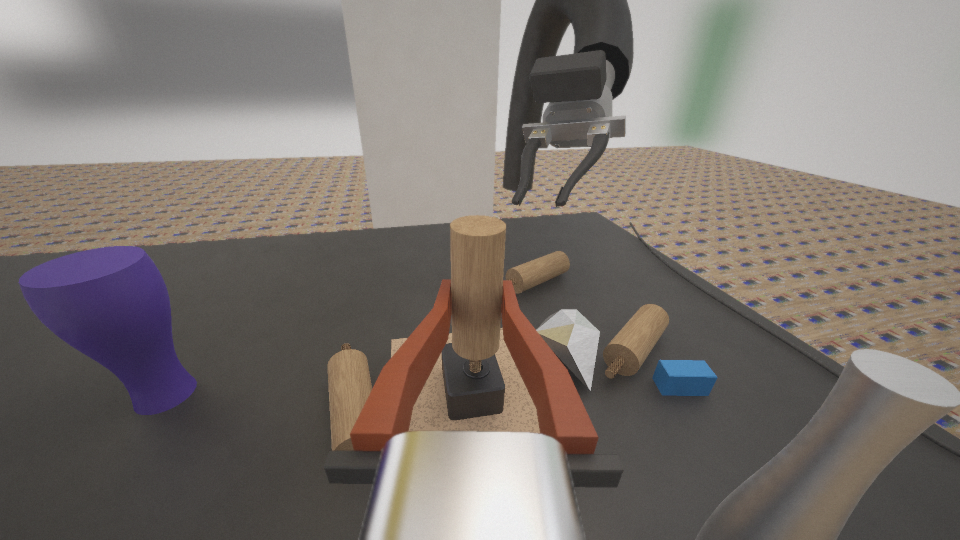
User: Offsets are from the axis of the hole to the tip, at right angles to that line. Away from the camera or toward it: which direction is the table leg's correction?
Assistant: Away from the camera.
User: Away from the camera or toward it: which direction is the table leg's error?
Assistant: Toward the camera.
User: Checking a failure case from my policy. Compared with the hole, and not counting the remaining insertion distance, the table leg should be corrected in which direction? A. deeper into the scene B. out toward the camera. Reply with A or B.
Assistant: A
